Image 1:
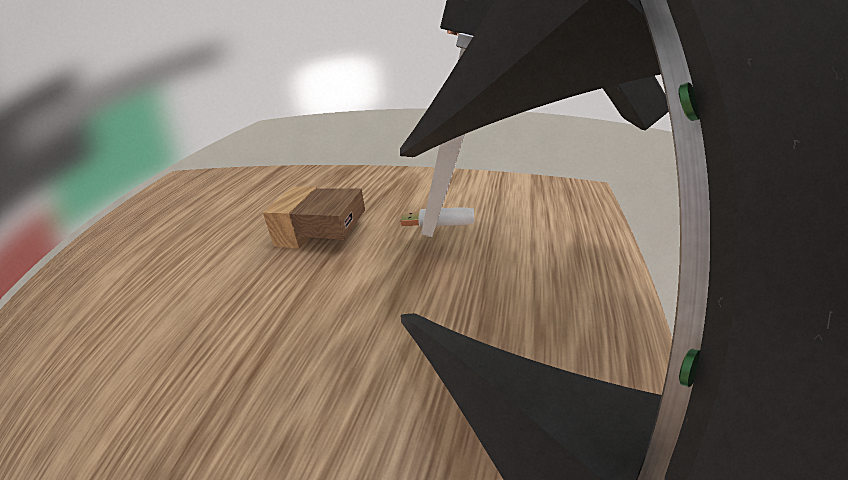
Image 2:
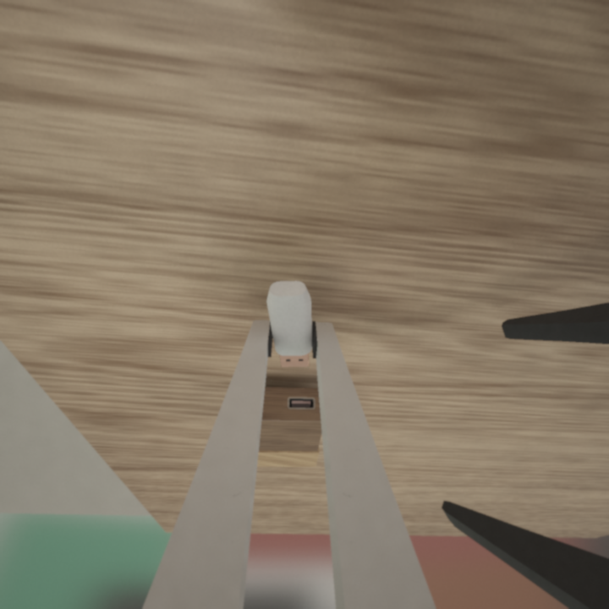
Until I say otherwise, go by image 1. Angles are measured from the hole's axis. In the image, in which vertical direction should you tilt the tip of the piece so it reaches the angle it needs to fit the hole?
Up
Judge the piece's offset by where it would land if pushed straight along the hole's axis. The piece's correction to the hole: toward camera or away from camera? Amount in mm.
Toward camera, 4.1 mm.
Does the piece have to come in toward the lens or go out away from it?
in
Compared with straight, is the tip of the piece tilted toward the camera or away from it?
The tip is tilted 3° toward the camera.
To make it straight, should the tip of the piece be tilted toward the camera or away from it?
The tip should be tilted 3° away from the camera.
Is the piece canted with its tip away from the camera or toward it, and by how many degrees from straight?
Tip toward the camera, 3°
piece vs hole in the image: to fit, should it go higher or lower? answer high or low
low
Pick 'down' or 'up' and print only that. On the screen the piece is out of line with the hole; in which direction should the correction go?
down
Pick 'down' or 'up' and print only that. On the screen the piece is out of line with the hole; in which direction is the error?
up
